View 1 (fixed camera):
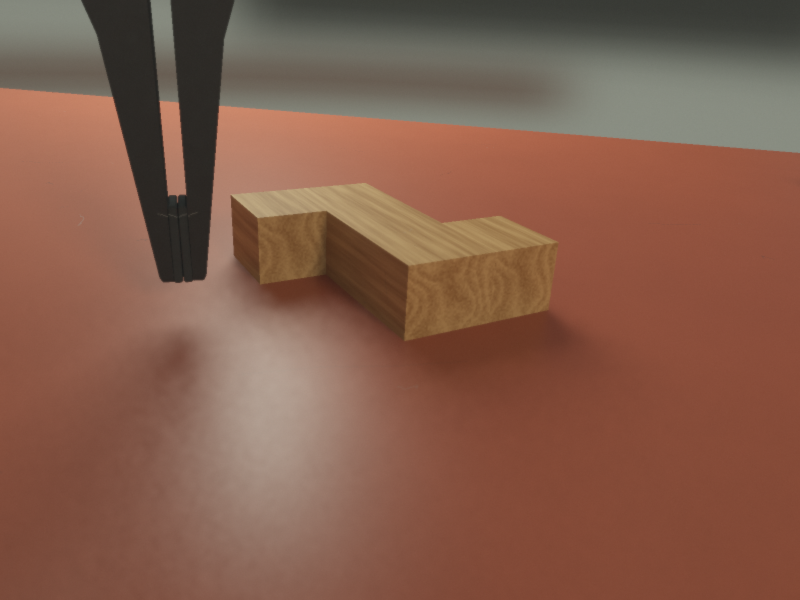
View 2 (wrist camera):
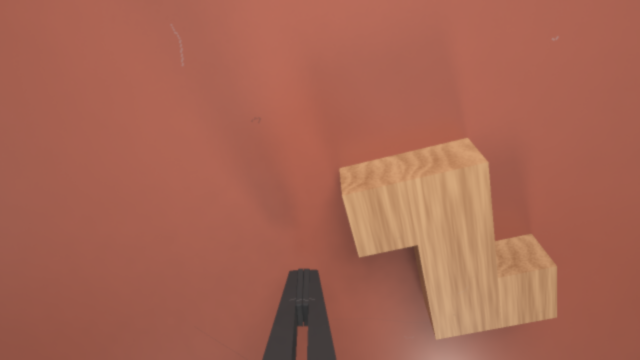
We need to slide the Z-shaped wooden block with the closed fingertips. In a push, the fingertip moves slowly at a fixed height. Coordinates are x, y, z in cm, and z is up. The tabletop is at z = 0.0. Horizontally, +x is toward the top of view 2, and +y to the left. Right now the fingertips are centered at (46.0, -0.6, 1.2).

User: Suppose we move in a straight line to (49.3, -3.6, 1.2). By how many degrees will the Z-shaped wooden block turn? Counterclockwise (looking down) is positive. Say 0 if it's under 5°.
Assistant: -20
